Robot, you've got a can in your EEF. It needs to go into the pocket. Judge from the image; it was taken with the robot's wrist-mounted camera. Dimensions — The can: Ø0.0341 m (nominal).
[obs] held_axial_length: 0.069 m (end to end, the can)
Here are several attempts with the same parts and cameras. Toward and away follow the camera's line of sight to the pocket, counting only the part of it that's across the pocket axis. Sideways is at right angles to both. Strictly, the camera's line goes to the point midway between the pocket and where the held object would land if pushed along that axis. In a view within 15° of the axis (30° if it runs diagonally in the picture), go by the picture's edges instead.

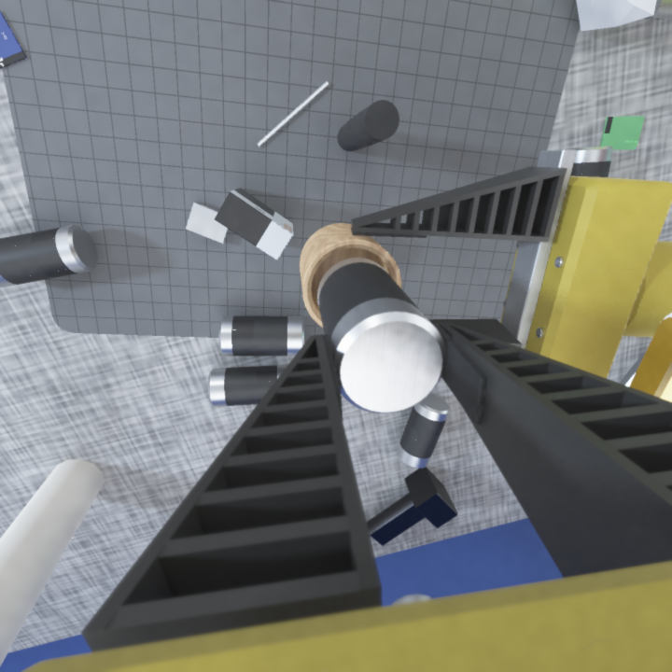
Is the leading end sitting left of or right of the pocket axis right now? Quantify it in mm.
0.0 mm
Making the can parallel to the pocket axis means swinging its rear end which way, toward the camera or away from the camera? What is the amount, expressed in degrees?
0.0°
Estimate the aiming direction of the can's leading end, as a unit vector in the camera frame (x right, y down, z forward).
[-0.11, -0.41, 0.90]
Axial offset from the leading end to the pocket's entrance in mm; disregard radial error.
5.7 mm

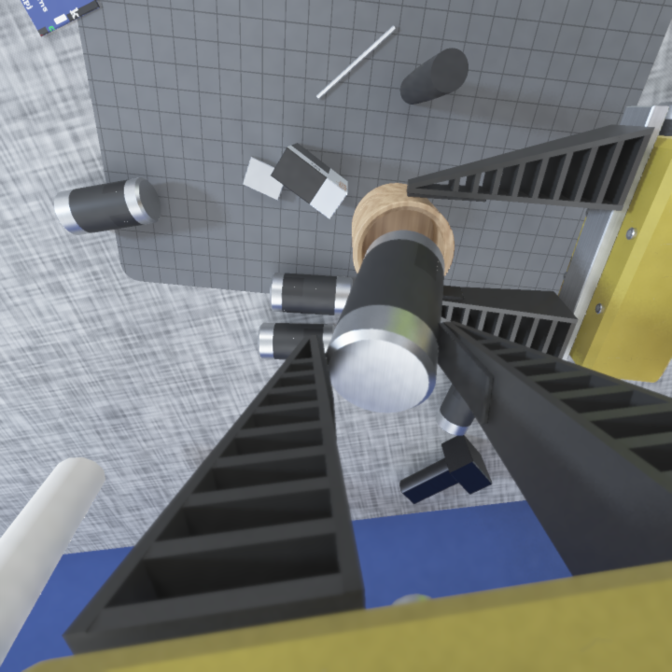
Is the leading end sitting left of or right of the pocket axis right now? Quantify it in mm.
Left, 1.7 mm
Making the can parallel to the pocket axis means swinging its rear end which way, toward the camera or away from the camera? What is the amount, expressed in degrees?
Toward, 3.3°
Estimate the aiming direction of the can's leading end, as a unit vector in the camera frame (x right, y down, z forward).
[0.25, -0.62, 0.75]
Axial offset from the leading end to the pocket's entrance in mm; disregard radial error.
14.5 mm
